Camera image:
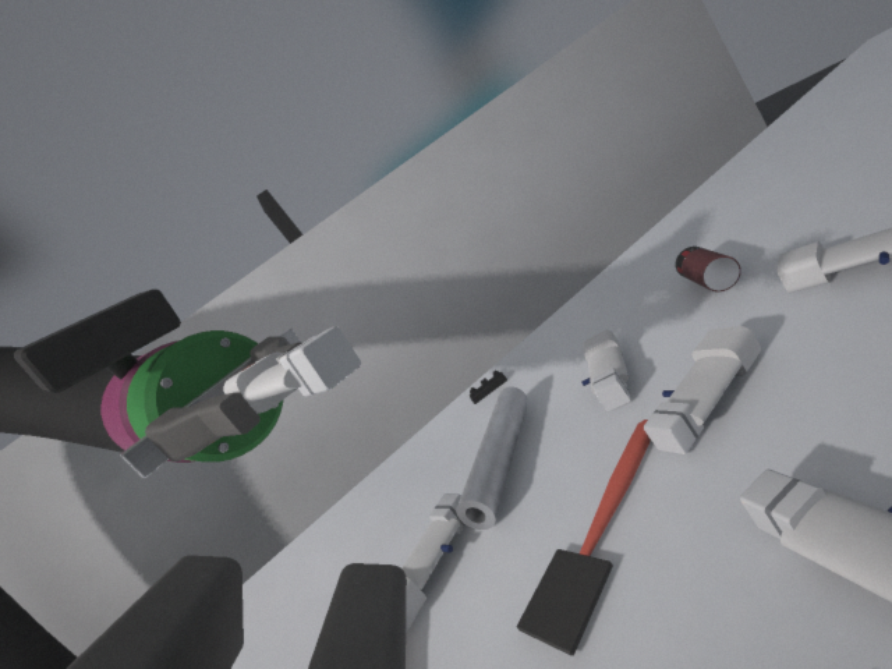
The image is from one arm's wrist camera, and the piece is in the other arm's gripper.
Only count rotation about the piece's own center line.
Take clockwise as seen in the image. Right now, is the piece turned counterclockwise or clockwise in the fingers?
Clockwise
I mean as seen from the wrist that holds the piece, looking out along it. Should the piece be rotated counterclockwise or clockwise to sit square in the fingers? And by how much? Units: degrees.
Clockwise, 5°
